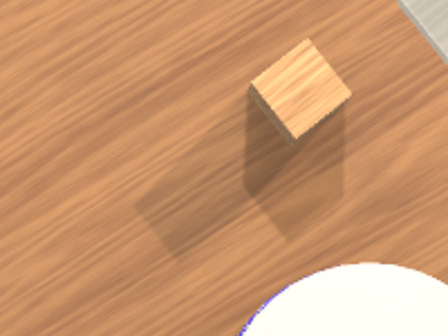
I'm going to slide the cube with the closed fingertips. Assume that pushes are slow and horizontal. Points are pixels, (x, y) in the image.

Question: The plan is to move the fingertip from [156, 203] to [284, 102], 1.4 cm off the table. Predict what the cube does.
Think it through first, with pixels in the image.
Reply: In the image, it goes mostly right.
The center of mass is at [298, 93].
The push's line passes through the center of mass.
Pushing right, through the center of mass, slides it with almost no turn.
Answer: It slides along with almost no turn.
